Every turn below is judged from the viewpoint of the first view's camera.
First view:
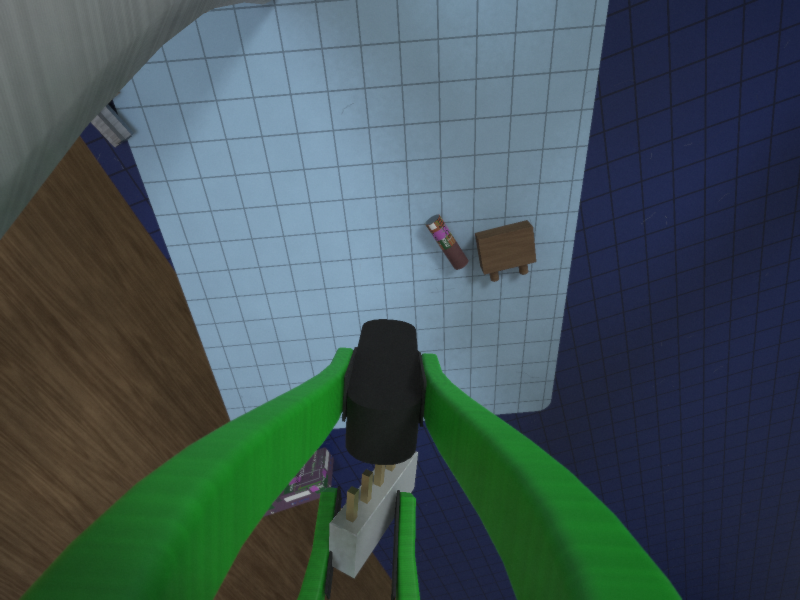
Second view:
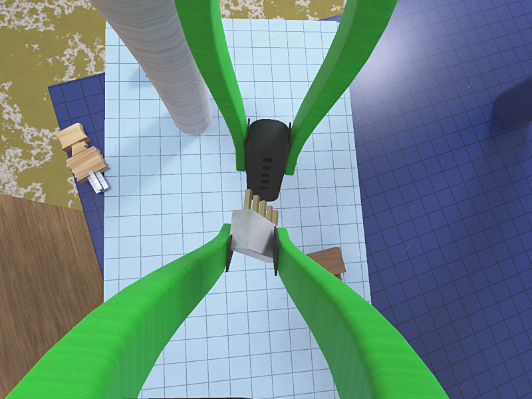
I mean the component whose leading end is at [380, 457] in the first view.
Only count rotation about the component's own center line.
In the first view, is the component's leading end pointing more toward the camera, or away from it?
Toward
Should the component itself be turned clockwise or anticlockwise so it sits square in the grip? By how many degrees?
26° anticlockwise
